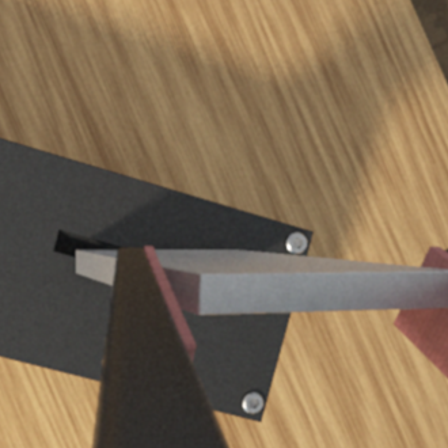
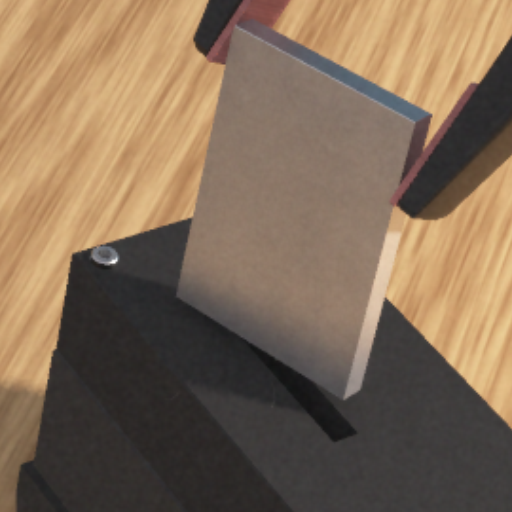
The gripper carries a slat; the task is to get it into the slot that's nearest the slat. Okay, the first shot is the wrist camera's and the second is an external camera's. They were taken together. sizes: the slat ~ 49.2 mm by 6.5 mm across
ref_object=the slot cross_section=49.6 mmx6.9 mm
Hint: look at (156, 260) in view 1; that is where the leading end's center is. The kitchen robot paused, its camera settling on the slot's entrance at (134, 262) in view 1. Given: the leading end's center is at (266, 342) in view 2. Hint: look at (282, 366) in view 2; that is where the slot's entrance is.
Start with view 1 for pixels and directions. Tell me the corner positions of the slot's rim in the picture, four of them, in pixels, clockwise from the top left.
(58, 228), (213, 272), (207, 294), (52, 251)

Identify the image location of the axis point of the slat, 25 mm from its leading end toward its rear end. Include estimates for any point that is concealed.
(198, 268)

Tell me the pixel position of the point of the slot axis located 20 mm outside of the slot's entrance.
(158, 258)

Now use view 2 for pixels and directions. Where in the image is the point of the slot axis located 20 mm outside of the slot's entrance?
(298, 301)

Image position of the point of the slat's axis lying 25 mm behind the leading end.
(287, 251)

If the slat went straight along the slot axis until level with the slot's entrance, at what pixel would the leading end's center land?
(263, 353)

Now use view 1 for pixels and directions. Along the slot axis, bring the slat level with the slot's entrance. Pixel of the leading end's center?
(152, 261)

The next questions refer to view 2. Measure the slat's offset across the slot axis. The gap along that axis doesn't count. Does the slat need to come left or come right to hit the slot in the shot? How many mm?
Right, 4.9 mm

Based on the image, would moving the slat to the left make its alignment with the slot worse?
Yes

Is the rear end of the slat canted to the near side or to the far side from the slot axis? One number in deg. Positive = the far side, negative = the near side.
8

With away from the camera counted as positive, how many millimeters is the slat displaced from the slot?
2.6 mm

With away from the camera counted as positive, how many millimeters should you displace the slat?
-2.6 mm

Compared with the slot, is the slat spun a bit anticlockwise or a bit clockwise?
anticlockwise

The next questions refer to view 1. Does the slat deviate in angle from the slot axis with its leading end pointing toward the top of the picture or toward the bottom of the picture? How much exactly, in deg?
8° up

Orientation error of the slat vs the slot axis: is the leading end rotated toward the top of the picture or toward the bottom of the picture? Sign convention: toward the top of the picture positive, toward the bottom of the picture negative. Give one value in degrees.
8

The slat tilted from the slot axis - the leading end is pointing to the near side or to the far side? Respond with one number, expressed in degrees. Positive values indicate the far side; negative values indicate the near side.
-3

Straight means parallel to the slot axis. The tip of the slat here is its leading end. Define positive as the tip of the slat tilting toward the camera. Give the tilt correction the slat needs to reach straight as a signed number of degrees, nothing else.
-3
